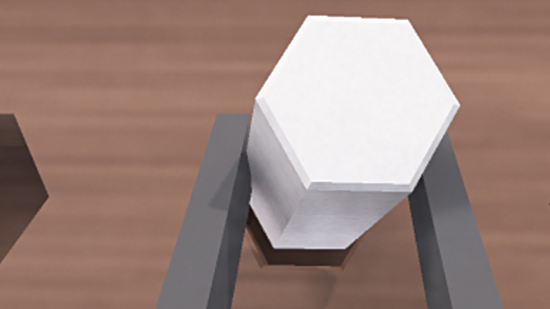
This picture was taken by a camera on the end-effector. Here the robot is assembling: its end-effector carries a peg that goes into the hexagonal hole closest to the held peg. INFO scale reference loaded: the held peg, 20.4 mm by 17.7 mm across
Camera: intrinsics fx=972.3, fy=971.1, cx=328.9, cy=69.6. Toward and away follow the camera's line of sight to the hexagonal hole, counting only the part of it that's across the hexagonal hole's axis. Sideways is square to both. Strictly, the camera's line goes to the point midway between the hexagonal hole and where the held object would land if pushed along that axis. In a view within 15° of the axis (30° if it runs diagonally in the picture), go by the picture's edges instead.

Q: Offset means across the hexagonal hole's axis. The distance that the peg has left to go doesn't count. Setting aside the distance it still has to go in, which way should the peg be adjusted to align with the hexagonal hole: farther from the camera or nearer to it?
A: Farther
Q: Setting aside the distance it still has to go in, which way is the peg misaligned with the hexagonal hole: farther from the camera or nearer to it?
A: Nearer
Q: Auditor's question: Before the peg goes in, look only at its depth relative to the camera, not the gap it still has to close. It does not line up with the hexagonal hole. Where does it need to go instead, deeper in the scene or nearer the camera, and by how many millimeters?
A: Deeper in the scene, 1.5 mm
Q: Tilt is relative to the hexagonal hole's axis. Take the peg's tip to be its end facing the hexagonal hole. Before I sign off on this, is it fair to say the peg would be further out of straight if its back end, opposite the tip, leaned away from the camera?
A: No
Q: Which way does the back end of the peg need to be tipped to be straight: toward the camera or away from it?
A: The back end needs to be tipped away from the camera.
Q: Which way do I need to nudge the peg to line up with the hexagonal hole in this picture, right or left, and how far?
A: Left, 1.3 mm
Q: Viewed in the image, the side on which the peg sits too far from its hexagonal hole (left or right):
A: Right
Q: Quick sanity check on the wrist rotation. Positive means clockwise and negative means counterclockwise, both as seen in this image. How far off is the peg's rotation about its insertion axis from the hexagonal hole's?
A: -2°
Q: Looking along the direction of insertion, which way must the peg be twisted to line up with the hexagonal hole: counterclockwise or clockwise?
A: clockwise
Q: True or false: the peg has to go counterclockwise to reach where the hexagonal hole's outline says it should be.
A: False.
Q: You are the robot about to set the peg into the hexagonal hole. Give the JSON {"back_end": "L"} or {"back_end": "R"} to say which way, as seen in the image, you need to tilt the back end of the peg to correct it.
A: {"back_end": "L"}
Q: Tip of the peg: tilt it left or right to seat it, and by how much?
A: Right by 8°
